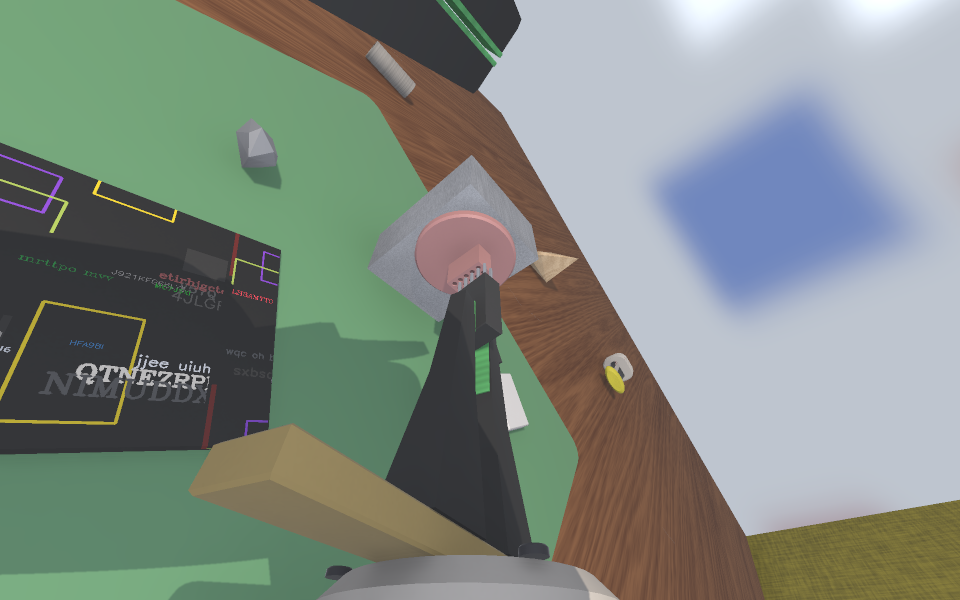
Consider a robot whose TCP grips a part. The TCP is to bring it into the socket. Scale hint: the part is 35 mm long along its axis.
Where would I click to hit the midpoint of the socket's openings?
(468, 278)

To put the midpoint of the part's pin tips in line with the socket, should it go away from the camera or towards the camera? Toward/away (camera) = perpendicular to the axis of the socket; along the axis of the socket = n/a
Away

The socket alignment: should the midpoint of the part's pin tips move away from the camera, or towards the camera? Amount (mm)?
9.5 mm away

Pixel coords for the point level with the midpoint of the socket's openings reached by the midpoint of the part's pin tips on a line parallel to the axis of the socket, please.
(475, 261)

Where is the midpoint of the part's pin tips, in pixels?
(475, 276)

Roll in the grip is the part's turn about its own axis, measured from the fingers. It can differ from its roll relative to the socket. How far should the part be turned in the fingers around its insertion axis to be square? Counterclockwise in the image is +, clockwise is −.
-20°

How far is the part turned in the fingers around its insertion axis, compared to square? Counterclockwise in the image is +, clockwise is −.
20°

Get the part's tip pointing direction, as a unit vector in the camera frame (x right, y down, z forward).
[0.00, -0.68, 0.74]

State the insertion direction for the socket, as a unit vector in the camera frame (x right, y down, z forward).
[0.00, -0.68, 0.74]

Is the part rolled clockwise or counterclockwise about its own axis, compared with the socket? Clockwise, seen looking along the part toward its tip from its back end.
Counterclockwise

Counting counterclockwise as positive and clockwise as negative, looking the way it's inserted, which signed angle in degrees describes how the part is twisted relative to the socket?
4°

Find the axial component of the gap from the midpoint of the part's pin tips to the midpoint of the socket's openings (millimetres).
10.3

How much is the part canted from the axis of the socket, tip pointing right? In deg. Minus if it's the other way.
0
